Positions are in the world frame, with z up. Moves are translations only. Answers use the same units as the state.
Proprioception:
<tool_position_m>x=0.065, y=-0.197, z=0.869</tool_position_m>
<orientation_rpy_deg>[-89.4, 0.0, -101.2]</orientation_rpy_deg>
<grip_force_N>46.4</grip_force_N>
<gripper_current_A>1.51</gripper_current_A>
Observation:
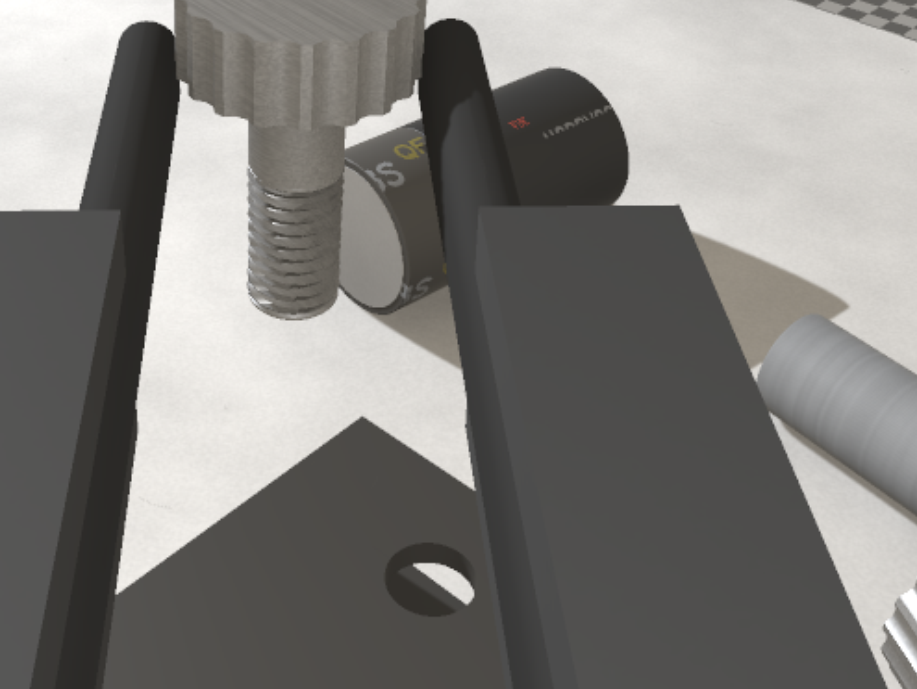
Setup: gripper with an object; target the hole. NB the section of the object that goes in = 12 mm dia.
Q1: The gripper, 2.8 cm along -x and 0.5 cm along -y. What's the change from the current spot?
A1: x=-0.028, y=-0.005, z=0.000
